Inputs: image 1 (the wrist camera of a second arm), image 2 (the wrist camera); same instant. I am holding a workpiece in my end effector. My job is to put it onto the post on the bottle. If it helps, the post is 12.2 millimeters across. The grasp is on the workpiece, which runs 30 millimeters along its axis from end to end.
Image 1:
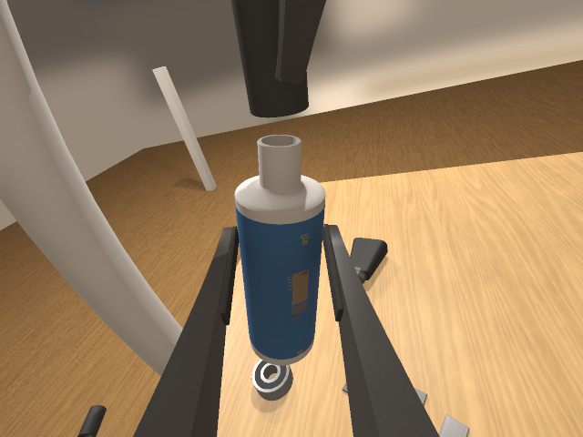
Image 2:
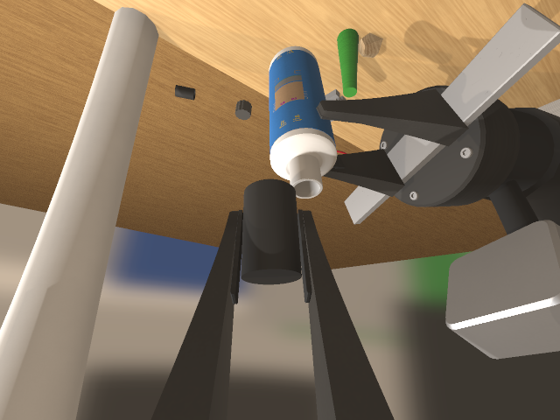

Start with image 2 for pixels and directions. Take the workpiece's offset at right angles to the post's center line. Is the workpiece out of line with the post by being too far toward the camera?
Yes
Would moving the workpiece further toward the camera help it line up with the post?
No
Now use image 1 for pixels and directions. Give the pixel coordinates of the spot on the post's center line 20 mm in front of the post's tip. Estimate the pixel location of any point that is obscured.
(278, 57)
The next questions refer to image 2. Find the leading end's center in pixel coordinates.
(269, 193)
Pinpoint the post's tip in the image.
(306, 189)
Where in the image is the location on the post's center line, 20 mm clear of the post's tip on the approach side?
(311, 235)
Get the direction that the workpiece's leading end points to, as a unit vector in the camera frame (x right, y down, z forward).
[-0.03, -0.88, 0.48]
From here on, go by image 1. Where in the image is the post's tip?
(279, 140)
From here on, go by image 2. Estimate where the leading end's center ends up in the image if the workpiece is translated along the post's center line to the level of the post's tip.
(269, 181)
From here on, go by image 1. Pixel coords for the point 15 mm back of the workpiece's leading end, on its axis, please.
(273, 54)
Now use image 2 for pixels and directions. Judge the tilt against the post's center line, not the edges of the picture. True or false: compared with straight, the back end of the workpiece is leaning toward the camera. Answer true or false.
false
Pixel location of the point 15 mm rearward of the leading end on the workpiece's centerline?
(270, 232)
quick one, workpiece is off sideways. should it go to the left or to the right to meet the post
to the right
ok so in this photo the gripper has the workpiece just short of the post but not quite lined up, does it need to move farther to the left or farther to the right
farther to the right
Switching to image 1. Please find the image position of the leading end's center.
(279, 109)
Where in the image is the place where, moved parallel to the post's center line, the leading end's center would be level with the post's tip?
(279, 126)
